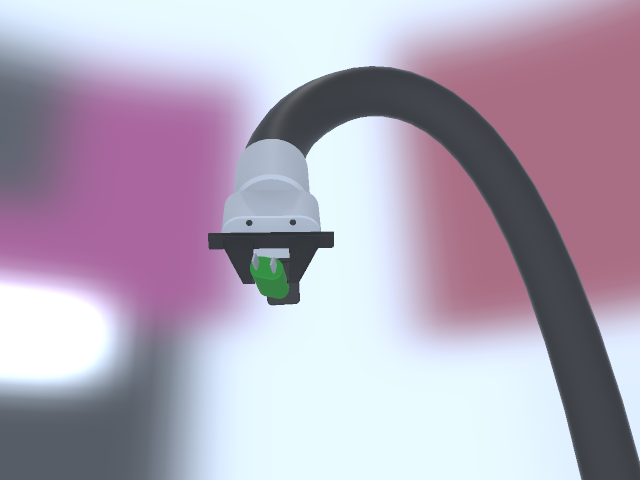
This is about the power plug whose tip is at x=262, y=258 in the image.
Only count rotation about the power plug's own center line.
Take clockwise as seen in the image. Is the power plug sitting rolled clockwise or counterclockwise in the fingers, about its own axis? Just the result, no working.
clockwise
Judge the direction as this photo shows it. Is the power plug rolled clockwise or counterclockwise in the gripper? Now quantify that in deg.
clockwise, 14.8 degrees
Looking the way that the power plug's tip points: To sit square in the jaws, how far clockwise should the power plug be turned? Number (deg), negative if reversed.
14.8
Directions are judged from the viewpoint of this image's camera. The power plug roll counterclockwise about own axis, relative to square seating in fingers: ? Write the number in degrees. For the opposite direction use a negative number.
-14.8
